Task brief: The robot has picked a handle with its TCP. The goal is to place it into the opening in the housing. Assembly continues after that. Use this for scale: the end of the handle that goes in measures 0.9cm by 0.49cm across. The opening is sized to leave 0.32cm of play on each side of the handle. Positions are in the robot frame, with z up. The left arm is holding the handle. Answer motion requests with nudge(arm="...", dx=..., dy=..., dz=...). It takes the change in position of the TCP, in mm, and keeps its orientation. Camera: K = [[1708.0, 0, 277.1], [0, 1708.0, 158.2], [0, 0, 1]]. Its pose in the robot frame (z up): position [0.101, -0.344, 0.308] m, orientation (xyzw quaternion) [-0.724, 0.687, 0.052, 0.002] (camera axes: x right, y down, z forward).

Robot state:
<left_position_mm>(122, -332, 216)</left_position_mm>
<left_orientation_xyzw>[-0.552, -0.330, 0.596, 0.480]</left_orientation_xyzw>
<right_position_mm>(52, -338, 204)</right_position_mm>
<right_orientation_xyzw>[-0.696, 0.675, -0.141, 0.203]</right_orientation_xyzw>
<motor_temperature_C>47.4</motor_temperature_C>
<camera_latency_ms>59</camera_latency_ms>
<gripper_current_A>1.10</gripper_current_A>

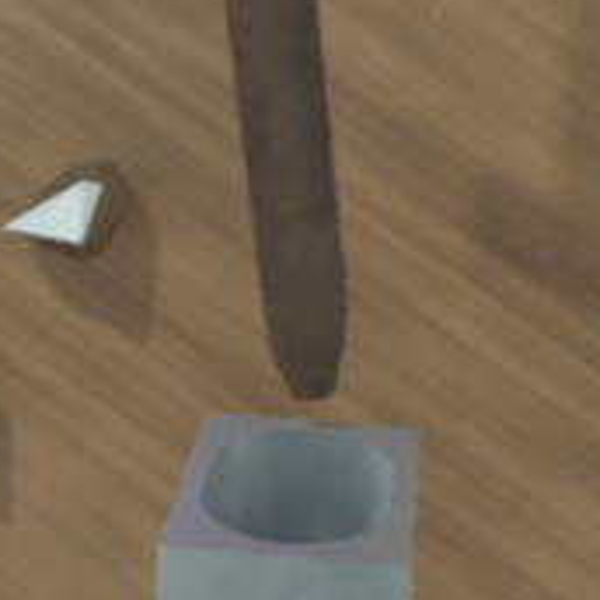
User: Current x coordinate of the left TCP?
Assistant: 122 mm

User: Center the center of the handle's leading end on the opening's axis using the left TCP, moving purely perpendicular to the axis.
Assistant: nudge(arm="left", dx=-2, dy=0, dz=9)

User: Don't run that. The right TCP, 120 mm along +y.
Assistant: nudge(arm="right", dx=0, dy=120, dz=0)
